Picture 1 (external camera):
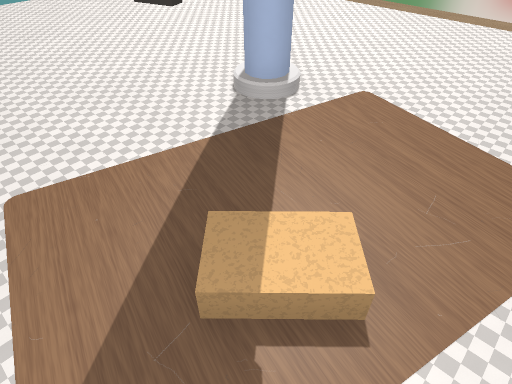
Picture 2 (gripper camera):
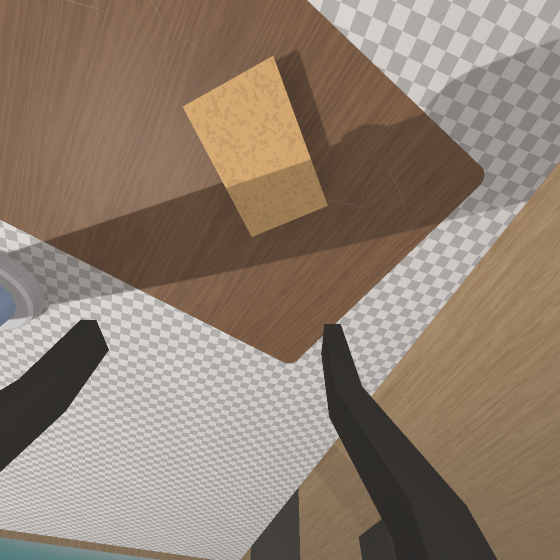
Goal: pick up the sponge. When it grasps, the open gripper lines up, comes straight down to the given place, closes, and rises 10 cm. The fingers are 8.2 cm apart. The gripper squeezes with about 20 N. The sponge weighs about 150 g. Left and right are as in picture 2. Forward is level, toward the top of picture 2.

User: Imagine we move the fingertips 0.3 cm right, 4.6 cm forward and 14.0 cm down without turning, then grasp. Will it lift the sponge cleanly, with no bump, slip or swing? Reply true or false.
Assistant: false

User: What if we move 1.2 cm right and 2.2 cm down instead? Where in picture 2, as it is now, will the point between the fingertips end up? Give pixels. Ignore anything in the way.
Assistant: (250, 302)

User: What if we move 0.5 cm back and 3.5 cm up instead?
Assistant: (186, 439)

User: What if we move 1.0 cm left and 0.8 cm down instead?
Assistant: (192, 322)

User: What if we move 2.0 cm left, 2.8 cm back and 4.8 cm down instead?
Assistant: (202, 314)
